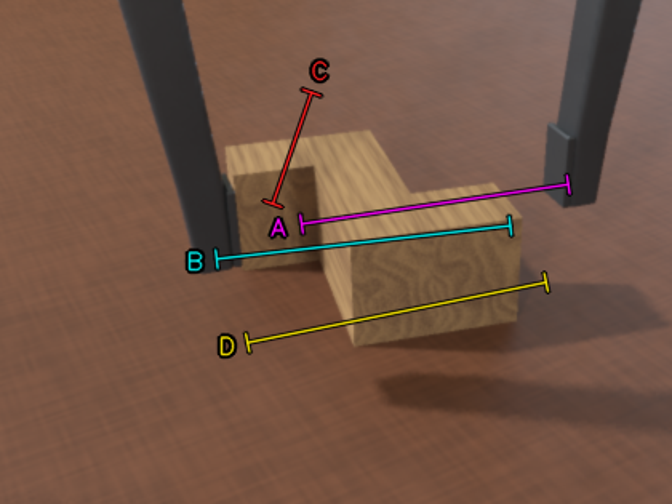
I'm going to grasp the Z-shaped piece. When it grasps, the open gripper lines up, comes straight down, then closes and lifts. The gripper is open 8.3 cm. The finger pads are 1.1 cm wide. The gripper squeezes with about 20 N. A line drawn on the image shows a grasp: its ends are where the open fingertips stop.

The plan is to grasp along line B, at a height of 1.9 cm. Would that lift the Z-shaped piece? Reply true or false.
true
